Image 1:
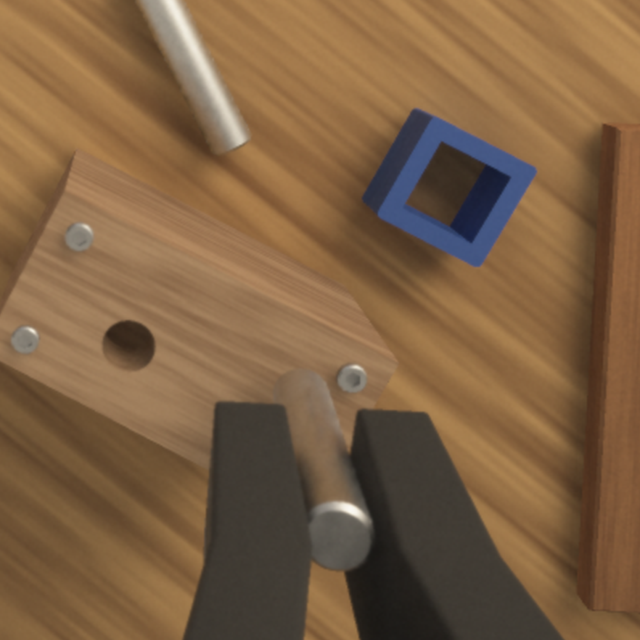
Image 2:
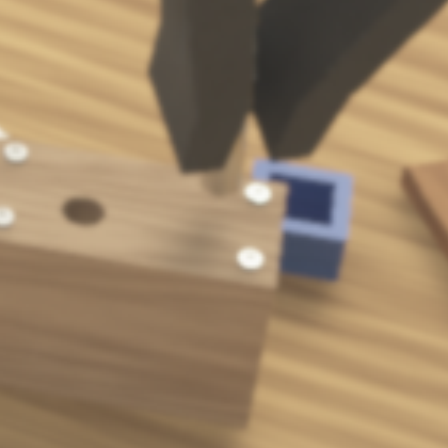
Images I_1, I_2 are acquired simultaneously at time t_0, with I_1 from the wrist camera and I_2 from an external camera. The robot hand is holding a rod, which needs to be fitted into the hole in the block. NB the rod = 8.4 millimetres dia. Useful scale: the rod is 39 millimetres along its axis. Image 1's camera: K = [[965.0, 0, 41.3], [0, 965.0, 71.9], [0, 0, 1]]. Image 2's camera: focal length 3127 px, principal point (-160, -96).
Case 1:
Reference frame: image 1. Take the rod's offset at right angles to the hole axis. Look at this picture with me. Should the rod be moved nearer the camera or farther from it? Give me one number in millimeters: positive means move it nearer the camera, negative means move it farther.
+10.1 mm

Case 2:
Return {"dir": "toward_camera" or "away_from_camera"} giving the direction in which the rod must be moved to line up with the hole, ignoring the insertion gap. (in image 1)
{"dir": "toward_camera"}

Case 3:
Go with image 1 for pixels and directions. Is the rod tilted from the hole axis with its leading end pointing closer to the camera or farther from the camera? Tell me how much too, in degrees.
1° farther

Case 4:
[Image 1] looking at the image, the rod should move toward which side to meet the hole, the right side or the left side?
the left side

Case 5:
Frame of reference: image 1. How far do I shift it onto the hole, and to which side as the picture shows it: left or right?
24.8 mm to the left

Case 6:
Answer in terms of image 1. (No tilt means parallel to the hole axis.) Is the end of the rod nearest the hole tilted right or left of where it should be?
right

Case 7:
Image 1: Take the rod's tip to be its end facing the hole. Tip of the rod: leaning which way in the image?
Right
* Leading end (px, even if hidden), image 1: (300, 393)
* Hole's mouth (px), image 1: (128, 346)
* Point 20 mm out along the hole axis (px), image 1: (129, 400)
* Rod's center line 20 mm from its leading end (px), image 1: (316, 456)
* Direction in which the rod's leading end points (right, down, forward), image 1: [0.16, -0.10, 0.98]
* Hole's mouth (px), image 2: (83, 211)
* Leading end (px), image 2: (220, 184)
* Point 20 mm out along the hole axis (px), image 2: (94, 134)
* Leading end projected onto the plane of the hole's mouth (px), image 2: (216, 206)
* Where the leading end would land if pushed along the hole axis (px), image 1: (294, 377)

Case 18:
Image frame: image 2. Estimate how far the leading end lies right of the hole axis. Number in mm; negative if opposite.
25.5

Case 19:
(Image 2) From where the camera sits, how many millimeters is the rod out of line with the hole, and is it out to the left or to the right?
25.5 mm, to the right
